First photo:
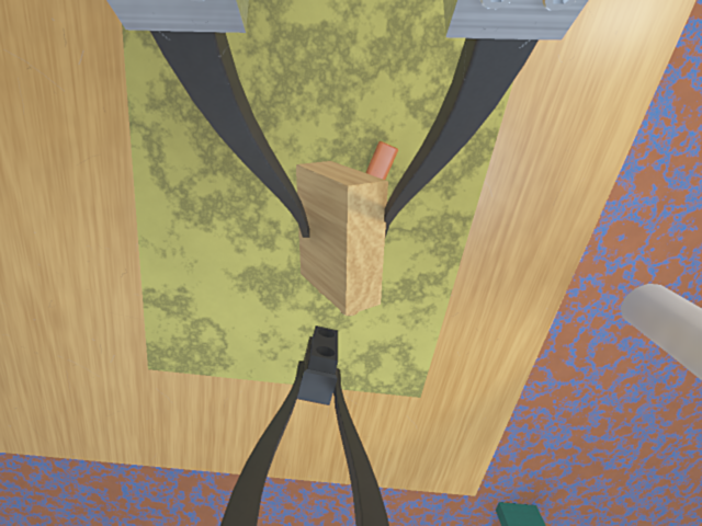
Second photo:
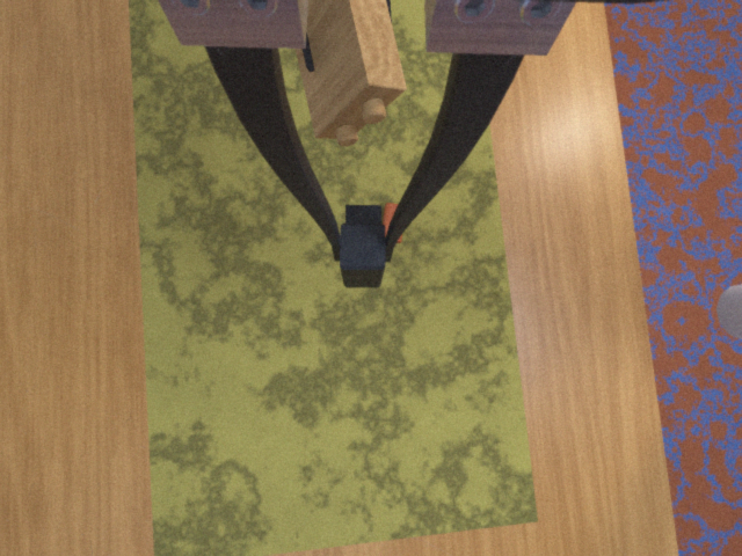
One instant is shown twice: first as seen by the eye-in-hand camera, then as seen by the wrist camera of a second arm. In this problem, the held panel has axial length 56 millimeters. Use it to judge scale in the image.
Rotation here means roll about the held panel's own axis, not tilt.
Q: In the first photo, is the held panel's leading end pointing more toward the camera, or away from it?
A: Away

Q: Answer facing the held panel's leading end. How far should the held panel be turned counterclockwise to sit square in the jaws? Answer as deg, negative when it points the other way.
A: +32

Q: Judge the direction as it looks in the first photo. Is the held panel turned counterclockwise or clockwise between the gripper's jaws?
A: Counterclockwise
